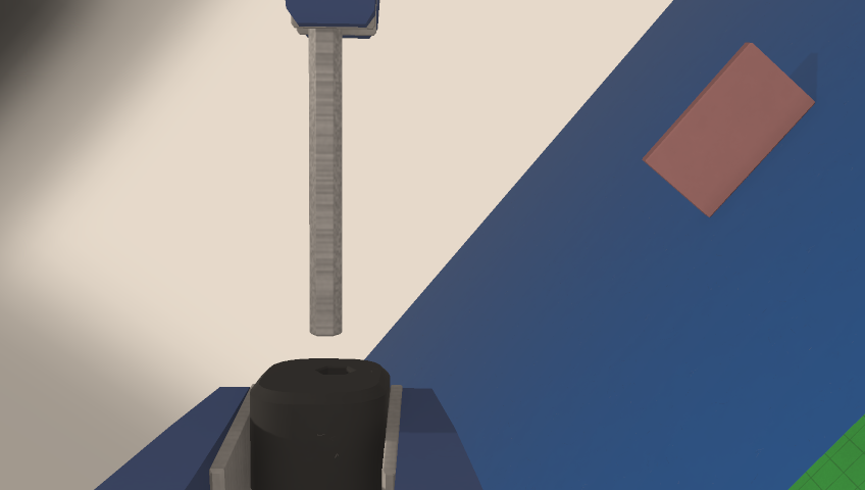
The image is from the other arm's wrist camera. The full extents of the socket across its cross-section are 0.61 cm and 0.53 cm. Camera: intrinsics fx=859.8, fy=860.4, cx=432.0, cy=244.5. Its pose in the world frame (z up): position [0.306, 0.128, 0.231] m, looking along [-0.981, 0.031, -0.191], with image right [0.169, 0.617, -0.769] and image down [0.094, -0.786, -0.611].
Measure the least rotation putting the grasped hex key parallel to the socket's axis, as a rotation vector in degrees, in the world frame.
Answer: [0, 0, 0]

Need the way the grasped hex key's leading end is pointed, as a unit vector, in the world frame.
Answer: [0.00, -0.79, -0.62]

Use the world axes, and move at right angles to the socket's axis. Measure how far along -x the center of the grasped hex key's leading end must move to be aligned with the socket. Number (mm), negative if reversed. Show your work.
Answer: Move right ≈ 1.6 mm, along [0.05, 0.62, -0.79]
Move farther from the camera ≈ -0.4 mm, along [-1.00, 0.03, -0.04]
x: 1.6 × 0.05 + -0.4 × -1.0 = 0.5 mm
Answer: -0.5

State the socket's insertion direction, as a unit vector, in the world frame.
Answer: [0.00, -0.79, -0.62]

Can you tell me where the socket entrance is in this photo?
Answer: (335, 370)

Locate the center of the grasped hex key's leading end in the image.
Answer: (325, 334)

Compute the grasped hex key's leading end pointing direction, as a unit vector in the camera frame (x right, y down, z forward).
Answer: [-0.01, 1.00, 0.09]

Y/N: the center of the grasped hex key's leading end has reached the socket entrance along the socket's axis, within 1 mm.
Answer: no

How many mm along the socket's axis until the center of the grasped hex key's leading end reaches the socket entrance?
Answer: 5.9 mm

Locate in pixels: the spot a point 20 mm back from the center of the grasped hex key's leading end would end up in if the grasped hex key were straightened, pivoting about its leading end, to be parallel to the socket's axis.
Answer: (325, 210)

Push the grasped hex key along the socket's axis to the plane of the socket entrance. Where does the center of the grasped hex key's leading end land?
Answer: (325, 369)

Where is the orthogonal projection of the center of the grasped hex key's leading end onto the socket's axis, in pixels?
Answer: (335, 334)
